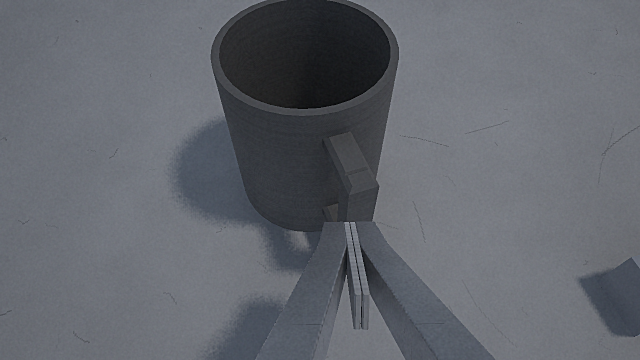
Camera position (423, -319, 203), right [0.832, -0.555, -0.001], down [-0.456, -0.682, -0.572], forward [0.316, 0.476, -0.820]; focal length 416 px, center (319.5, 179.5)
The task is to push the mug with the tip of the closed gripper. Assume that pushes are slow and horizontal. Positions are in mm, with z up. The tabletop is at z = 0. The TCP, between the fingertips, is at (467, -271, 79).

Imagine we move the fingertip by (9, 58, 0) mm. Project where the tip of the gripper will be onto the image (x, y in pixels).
(281, 118)

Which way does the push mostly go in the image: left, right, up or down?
up

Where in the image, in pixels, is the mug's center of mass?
(311, 138)

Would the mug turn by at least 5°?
Yes.

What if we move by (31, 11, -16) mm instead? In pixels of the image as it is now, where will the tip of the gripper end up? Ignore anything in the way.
(394, 196)
